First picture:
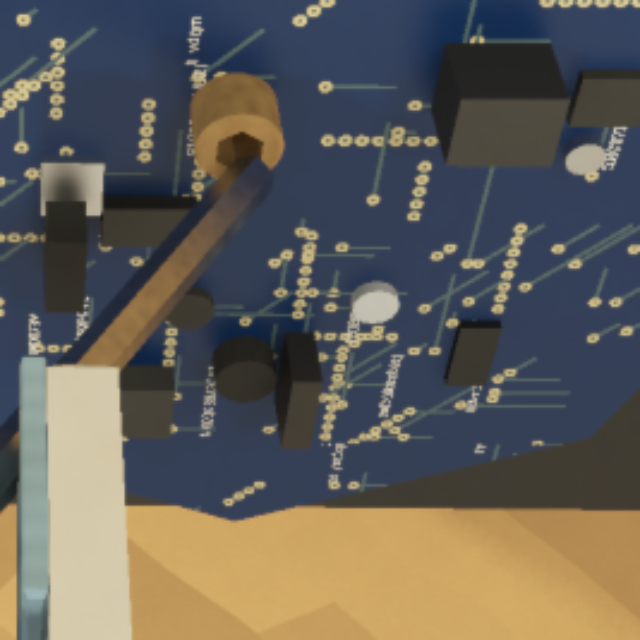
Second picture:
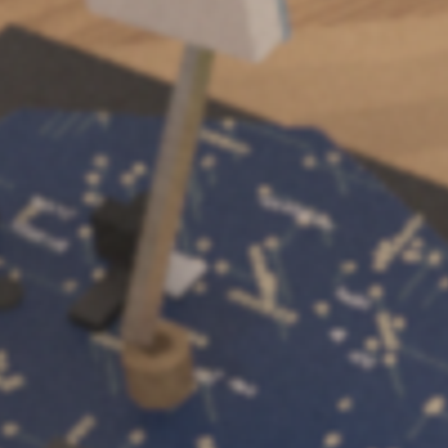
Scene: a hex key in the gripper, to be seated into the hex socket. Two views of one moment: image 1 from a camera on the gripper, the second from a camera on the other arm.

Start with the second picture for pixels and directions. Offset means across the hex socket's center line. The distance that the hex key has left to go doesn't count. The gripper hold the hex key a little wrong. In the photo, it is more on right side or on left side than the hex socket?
Left side
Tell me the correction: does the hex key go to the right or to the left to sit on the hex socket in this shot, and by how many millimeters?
To the right, 2 millimeters
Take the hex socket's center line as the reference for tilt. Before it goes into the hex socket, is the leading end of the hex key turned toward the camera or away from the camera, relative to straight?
toward
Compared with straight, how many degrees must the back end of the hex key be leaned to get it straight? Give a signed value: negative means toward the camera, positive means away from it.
-26°
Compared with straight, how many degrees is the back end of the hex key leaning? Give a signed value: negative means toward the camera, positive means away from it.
+26°
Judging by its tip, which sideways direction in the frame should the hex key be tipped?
Right
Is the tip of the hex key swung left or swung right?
It's swung left.
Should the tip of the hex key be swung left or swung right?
It should be swung right.
